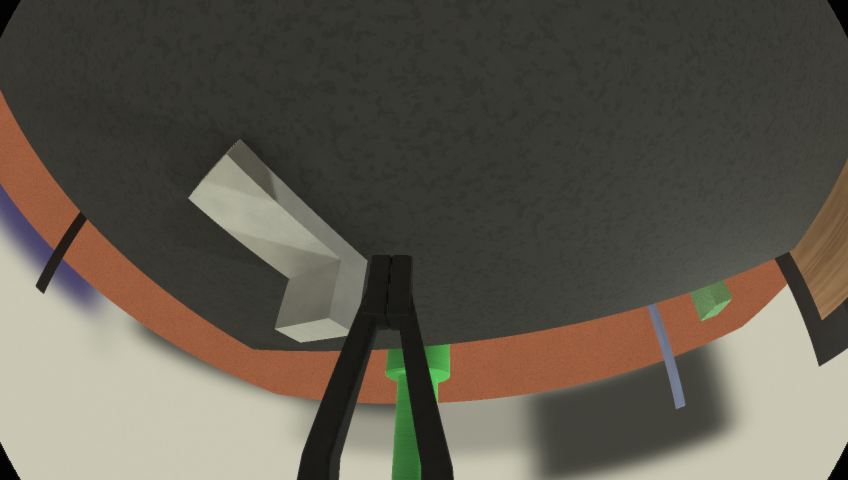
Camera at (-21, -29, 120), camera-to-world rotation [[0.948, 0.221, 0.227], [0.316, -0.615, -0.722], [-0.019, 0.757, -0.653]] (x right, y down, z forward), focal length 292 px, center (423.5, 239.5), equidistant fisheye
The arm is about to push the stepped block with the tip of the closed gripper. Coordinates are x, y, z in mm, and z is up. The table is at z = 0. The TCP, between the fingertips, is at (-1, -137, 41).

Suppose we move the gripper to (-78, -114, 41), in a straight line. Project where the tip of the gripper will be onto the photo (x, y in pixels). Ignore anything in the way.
(228, 192)

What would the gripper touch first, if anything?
Nothing

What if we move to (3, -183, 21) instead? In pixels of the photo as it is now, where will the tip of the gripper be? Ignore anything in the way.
(384, 280)

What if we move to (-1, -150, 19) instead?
(391, 244)

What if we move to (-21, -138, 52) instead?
(346, 275)

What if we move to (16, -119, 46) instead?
(441, 258)
